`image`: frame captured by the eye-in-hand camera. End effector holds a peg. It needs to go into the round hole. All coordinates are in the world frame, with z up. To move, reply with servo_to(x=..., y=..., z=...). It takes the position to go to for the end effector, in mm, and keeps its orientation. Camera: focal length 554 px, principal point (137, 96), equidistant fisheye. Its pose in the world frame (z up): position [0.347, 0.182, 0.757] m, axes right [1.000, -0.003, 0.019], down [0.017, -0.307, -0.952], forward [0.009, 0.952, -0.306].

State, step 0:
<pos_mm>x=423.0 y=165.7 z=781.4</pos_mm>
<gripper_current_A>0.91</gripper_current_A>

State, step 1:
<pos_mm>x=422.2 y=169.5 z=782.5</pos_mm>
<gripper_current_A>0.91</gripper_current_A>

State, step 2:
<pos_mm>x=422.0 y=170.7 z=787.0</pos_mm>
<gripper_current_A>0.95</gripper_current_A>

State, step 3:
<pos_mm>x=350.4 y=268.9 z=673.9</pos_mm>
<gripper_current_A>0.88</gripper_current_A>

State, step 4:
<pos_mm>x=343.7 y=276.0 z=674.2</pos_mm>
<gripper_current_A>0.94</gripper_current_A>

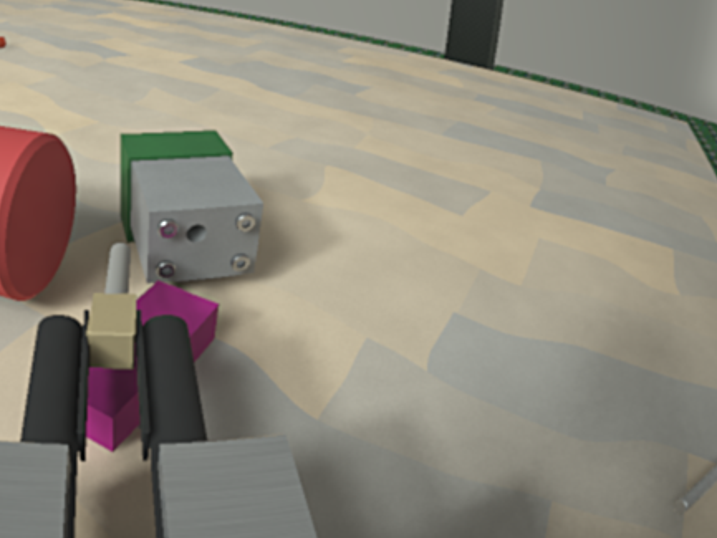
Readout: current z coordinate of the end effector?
674.2 mm

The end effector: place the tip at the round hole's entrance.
servo_to(x=365.7, y=285.5, z=674.7)

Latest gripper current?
0.94 A
